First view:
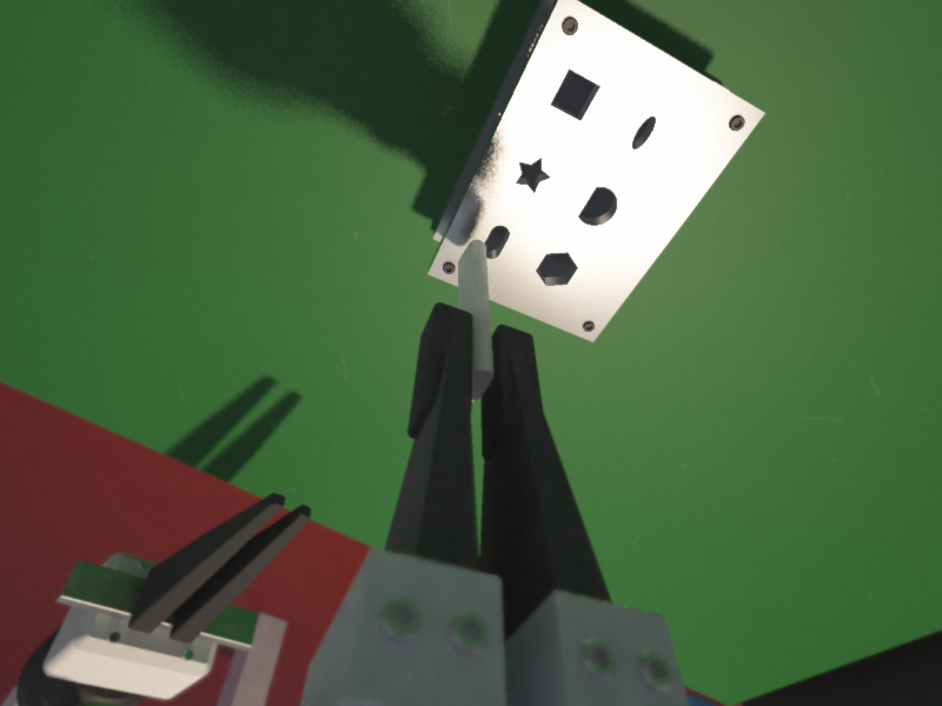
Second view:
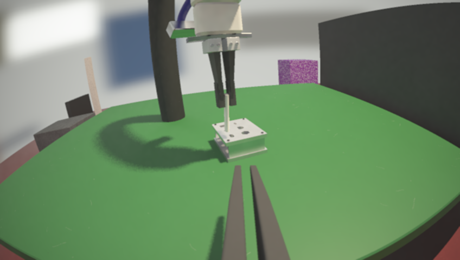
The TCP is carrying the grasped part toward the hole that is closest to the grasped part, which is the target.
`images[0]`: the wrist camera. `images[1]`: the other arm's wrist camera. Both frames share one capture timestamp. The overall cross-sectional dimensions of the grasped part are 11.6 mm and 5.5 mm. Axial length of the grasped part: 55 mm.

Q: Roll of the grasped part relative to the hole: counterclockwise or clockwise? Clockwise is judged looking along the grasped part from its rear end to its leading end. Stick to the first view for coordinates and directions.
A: Clockwise

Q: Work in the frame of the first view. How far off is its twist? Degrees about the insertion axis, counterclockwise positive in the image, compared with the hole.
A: -3

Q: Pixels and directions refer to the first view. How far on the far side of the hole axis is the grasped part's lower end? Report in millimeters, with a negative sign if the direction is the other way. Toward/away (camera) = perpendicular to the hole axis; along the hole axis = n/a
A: -1

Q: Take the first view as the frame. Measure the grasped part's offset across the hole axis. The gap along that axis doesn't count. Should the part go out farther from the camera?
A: Yes

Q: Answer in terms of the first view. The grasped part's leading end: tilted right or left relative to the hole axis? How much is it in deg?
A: Left, 1°

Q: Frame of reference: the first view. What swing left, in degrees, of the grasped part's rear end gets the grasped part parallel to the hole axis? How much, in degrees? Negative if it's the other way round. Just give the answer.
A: 1

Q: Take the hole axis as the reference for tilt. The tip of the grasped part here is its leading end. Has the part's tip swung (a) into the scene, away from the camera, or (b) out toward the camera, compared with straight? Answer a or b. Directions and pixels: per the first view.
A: b

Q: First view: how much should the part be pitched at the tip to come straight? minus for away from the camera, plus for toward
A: -6°

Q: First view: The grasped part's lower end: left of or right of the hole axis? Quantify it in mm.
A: Left, 8 mm

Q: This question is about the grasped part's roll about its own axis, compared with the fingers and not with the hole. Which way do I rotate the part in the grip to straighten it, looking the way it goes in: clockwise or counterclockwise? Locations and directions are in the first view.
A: counterclockwise

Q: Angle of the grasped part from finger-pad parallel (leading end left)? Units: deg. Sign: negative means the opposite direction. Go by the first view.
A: 3
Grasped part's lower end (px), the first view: [471, 255]
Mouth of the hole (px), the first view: [495, 242]
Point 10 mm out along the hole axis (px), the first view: [496, 256]
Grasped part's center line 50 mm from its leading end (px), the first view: [475, 370]
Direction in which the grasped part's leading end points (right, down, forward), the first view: [-0.02, -0.69, 0.72]
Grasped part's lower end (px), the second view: [226, 130]
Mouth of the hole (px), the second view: [231, 135]
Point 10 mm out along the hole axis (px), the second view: [230, 129]
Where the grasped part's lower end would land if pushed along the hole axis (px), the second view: [227, 137]
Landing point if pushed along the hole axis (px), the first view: [472, 239]

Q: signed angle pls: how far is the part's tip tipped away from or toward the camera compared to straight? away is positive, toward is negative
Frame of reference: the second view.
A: +4°

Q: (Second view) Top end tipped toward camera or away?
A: toward

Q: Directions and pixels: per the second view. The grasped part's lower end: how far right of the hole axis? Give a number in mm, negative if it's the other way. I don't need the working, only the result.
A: -6

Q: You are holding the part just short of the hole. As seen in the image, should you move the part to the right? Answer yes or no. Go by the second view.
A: Yes

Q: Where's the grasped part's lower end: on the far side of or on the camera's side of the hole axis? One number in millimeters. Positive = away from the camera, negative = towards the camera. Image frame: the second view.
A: -4
